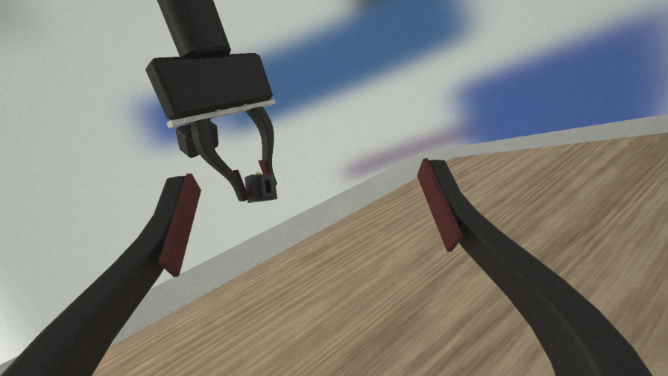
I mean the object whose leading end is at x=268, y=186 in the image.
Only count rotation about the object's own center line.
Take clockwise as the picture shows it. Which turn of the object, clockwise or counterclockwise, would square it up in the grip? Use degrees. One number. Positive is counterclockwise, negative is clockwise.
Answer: +19.1

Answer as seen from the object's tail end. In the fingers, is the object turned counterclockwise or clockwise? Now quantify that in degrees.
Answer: Counterclockwise, 19.1°

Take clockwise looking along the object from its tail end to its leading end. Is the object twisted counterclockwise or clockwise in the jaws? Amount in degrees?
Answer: Counterclockwise, 19.1°

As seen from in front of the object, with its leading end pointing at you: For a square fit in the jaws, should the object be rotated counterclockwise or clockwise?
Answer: Counterclockwise
